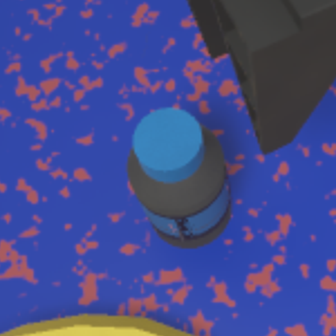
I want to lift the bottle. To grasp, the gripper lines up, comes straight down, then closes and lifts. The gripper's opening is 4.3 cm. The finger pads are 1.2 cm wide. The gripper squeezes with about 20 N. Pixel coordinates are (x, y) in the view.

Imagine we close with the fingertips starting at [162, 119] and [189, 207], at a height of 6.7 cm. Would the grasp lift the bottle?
Yes
